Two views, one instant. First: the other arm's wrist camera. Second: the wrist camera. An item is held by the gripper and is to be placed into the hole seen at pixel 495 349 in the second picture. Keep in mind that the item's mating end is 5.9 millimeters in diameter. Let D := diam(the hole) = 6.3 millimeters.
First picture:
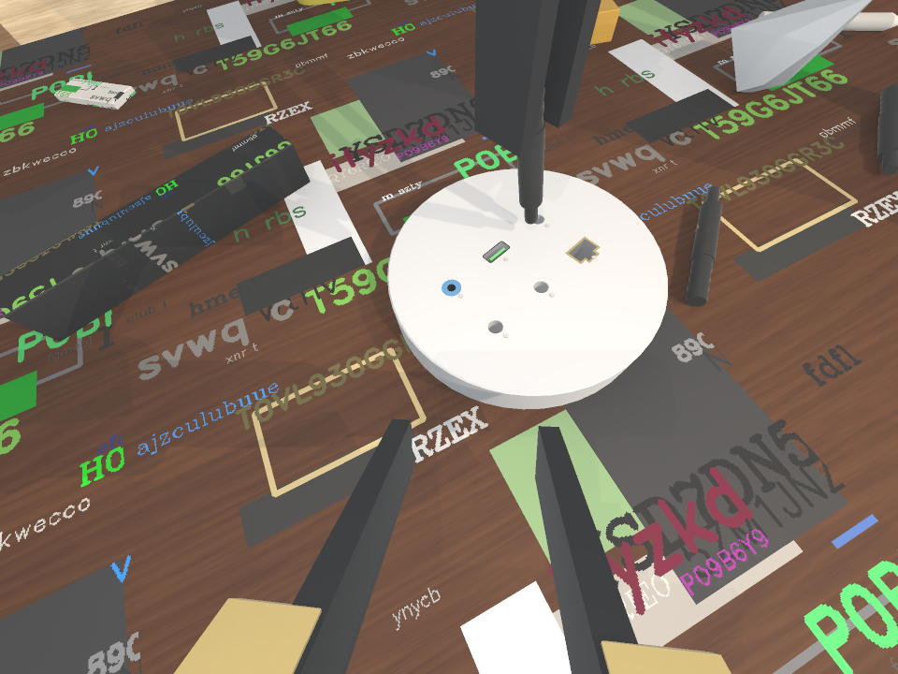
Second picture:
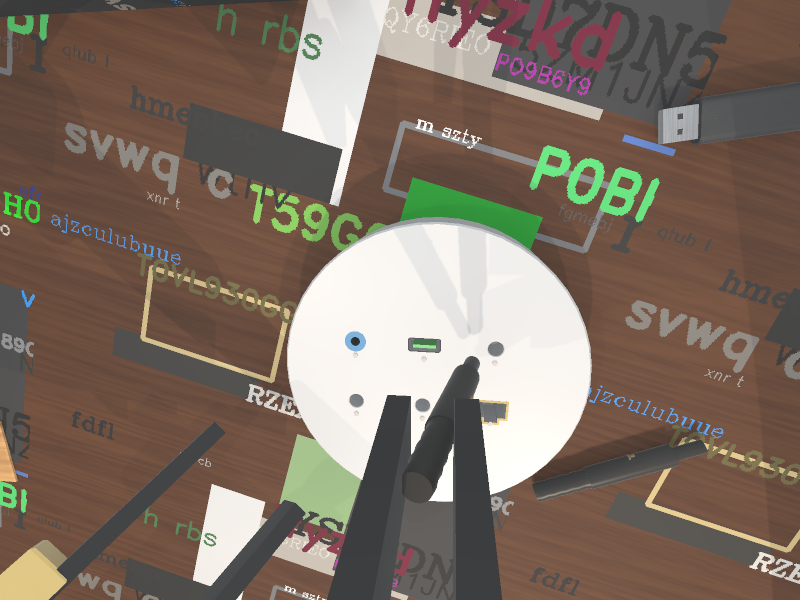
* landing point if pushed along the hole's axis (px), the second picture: (471, 353)
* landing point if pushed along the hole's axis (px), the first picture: (528, 232)
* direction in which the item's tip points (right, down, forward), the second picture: [0.33, -0.24, 0.91]
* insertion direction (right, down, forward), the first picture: [0.06, 0.44, 0.90]
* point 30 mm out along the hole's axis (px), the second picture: (504, 383)
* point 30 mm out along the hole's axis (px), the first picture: (549, 165)
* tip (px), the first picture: (531, 218)
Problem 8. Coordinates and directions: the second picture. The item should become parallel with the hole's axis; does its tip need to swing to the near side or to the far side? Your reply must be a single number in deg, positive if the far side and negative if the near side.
-3
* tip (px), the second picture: (472, 362)
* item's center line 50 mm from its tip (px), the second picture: (442, 429)
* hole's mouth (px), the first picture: (537, 218)
